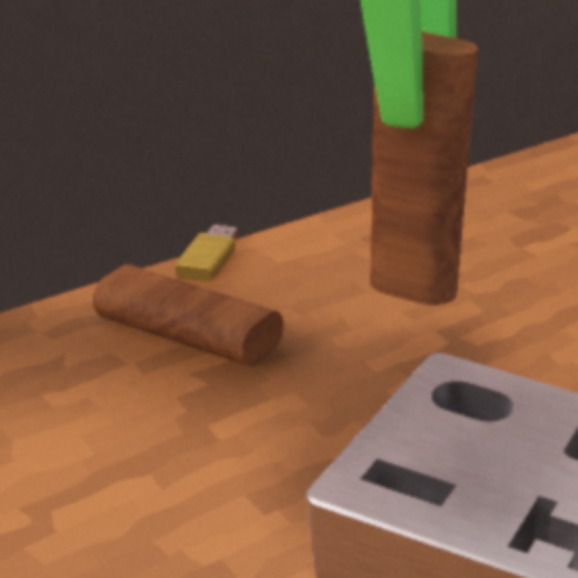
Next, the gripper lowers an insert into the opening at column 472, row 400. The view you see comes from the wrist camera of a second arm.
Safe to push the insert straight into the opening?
Not yet. Swing the insert's tail end 3° left and 3° toward the camera, pivoting on its tip. Roll it 3° clockwise, as seen from its tail end. Move the insert 20 mm right and 9 mm toward the camera. Then push it straight in.
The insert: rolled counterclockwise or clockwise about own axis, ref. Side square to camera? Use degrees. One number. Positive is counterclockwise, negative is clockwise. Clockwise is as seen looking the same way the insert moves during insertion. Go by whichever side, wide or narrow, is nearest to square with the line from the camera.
-23
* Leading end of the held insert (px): (413, 287)
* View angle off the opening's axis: 54°
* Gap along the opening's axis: 38 mm
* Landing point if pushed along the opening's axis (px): (414, 383)
